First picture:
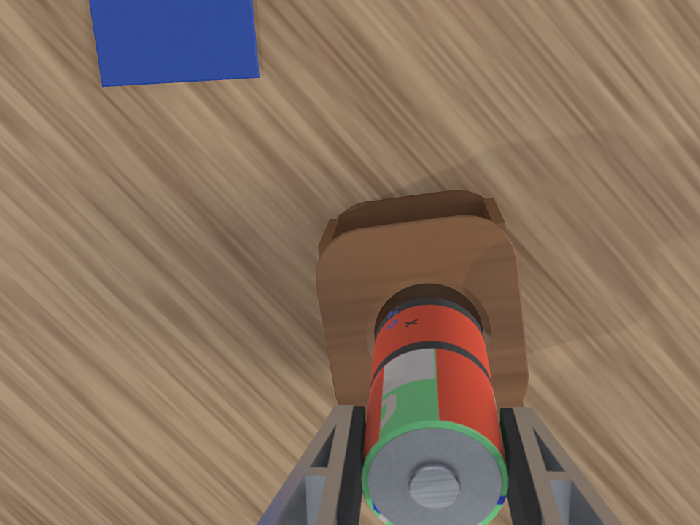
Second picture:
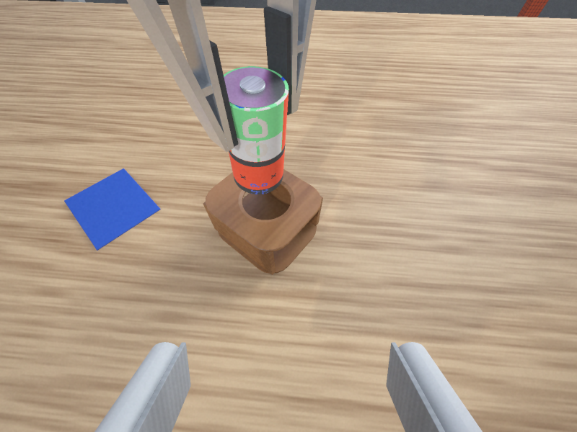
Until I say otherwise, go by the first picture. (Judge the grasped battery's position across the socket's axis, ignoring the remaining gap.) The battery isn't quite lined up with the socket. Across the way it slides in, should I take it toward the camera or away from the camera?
away
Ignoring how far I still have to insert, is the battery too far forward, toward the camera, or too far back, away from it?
It's too far forward.
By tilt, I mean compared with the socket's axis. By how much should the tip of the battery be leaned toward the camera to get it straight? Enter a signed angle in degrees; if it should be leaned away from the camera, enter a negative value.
-5°
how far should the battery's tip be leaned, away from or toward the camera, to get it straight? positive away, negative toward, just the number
+5°
